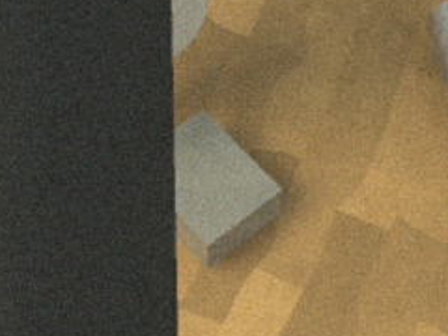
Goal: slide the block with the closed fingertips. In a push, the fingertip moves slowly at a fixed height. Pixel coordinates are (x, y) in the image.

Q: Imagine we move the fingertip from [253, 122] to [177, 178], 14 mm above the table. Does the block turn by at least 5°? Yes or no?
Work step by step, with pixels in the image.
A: In the image, it goes mostly left.
The center of mass is at [204, 188].
The push's line passes above the center of mass.
Pushing left, above the center of mass, turns it counterclockwise.
Answer: Yes
